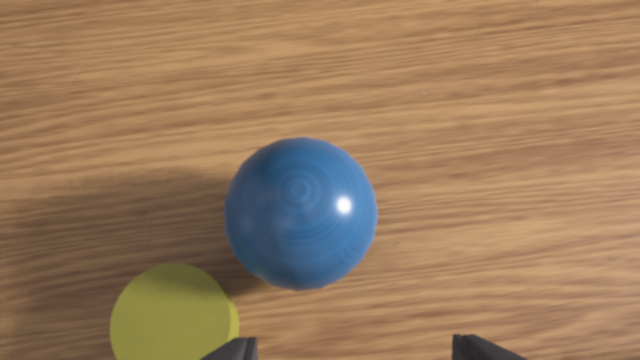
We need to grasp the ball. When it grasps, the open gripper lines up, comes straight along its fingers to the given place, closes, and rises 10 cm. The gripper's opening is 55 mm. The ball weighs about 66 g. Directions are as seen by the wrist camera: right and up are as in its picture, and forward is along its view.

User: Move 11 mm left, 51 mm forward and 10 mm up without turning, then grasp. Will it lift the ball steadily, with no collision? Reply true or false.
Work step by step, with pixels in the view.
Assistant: Open fingertips: (242, 289) and (389, 288)
Their height above the table: 31 mm
Way in: clear.
The fingers overlap it by 7 mm from their tips.
They only catch its edge, so the first finger pushes it aside.
Answer: false
